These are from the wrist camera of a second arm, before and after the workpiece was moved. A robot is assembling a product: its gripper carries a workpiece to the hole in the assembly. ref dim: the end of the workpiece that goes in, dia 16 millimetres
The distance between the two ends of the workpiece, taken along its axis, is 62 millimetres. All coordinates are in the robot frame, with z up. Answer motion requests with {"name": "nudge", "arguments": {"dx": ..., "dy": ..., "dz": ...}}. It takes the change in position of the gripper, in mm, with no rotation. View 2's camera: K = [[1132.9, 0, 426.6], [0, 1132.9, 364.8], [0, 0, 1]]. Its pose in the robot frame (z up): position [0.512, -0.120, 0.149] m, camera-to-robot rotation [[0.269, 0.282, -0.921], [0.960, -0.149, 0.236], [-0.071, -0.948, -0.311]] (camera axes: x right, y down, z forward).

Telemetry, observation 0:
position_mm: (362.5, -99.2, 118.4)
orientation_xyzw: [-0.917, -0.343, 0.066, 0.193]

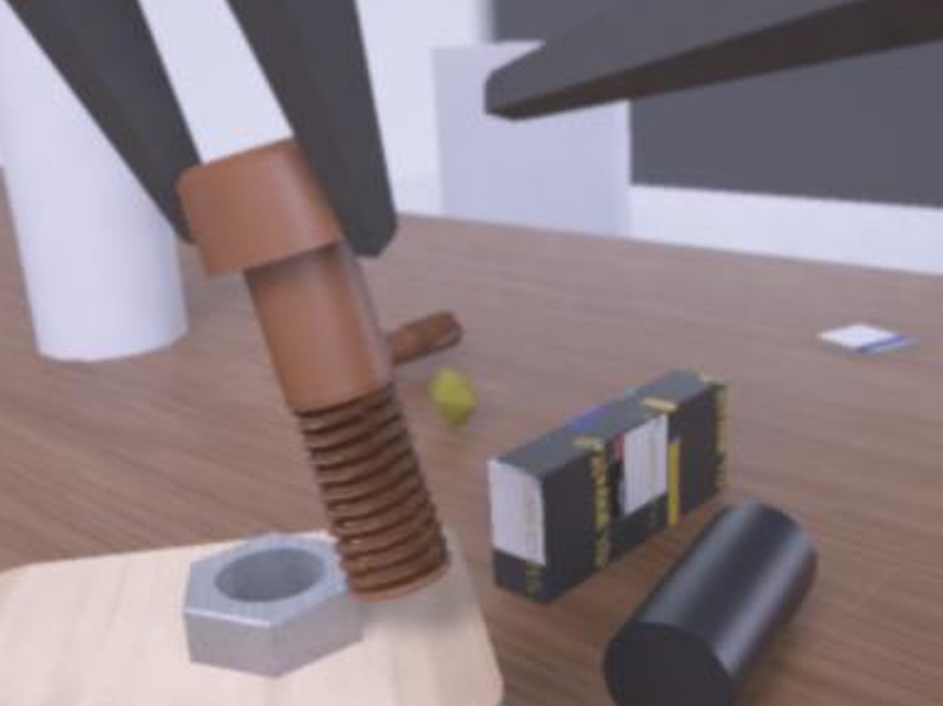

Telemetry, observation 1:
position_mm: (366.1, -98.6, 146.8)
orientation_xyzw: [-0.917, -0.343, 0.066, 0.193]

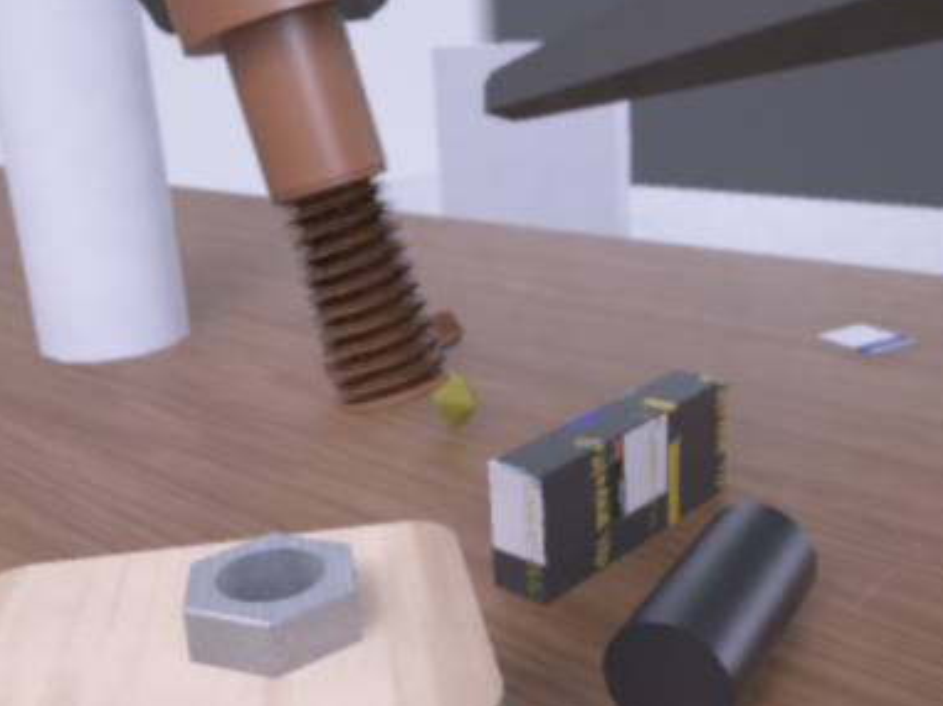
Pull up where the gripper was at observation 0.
(362.5, -99.2, 118.4)
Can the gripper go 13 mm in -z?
{"name": "nudge", "arguments": {"dx": 0.0, "dy": 0.0, "dz": -13.0}}
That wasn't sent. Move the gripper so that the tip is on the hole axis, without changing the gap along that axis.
{"name": "nudge", "arguments": {"dx": -15.7, "dy": -17.5, "dz": 0.0}}
